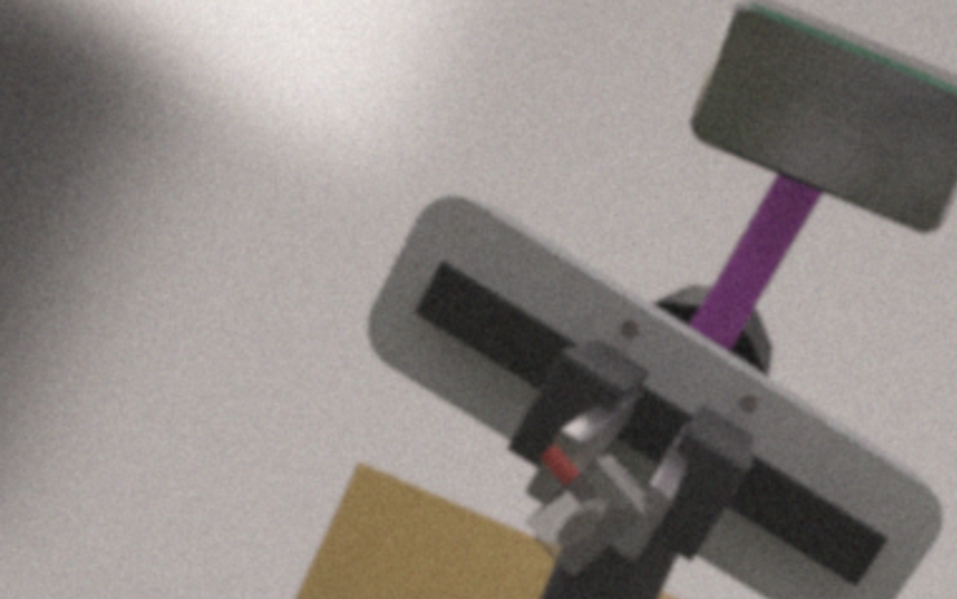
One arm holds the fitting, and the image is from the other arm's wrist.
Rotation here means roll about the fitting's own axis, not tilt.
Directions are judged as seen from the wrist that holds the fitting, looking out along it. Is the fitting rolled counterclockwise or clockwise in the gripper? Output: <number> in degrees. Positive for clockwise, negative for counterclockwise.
-18
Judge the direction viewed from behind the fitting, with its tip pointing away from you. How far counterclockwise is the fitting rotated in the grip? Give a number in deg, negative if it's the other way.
18
